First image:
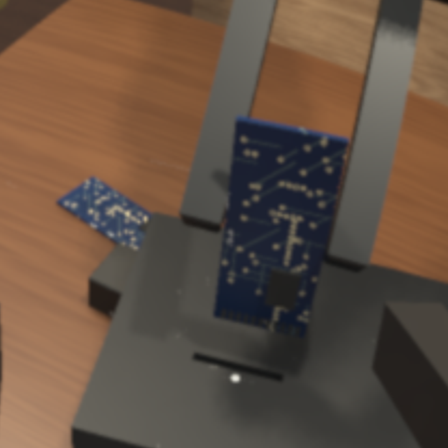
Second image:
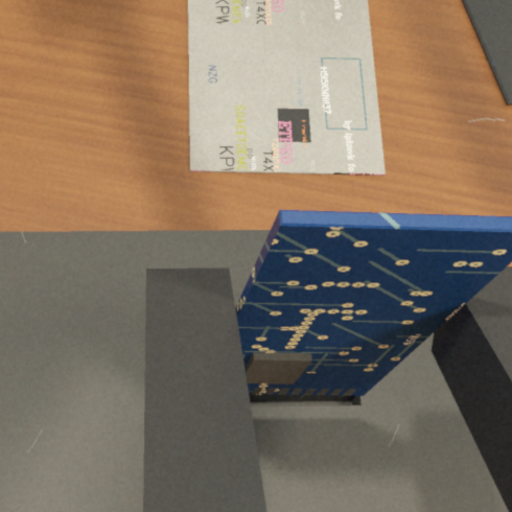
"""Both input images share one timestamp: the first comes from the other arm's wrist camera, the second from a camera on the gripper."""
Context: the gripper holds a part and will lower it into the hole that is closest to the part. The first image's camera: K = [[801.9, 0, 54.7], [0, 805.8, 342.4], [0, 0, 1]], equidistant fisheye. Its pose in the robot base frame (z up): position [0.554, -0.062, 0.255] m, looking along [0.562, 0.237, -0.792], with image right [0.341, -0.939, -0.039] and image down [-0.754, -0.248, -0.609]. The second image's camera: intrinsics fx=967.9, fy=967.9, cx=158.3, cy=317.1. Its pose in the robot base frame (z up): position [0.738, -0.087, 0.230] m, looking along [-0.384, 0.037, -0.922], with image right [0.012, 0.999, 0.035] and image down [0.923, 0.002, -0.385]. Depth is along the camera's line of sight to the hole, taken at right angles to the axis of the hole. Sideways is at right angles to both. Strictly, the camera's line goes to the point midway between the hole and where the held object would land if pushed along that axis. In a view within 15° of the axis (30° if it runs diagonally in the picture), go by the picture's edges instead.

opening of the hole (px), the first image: (238, 367)
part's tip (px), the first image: (258, 325)
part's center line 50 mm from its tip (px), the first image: (286, 170)
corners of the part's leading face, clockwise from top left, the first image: (214, 313), (304, 334), (303, 338), (212, 317)
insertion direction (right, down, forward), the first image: [0.04, 0.61, 0.79]
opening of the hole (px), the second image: (284, 398)
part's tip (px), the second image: (282, 389)
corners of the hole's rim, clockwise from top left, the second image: (206, 392), (359, 389), (361, 405), (207, 407)
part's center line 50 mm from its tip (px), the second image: (377, 266)
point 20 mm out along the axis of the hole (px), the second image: (304, 357)
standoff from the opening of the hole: 15.0 mm
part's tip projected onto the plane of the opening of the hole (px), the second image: (269, 418)
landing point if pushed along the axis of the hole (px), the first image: (250, 360)
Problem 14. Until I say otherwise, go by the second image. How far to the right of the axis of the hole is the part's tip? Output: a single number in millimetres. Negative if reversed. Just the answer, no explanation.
-0.8
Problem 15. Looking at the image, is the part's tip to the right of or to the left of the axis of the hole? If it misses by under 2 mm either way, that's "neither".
neither
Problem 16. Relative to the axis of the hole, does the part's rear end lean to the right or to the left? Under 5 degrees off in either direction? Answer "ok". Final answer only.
ok
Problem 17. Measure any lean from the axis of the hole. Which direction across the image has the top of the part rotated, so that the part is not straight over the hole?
Right
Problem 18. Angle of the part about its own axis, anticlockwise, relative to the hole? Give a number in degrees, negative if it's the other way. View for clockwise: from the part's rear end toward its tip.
-1
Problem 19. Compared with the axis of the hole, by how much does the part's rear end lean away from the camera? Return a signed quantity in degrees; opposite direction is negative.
-2
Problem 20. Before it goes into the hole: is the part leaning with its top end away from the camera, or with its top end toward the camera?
toward
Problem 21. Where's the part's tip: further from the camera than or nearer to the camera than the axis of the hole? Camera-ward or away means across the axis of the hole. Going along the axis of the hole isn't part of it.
nearer
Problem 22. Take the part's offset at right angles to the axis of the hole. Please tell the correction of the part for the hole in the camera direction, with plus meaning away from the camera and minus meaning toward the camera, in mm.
+4.3 mm
